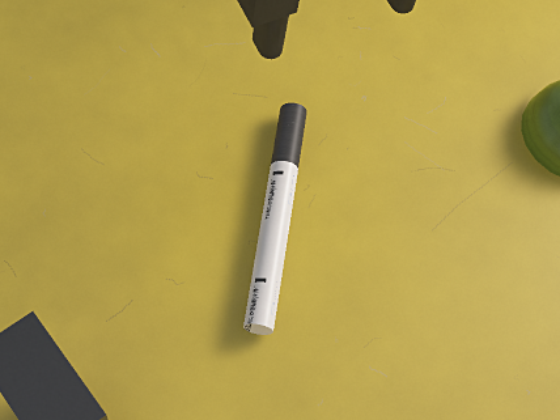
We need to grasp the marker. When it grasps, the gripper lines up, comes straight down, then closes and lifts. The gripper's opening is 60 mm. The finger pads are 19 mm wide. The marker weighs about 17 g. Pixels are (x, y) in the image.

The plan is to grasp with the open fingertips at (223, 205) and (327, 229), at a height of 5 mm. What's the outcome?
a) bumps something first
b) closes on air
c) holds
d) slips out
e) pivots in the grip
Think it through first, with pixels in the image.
Way in: clear.
The fingers overlap it by 11 mm from their tips.
They meet a corner or a slope.
That's too steep for friction to hold.
Answer: d
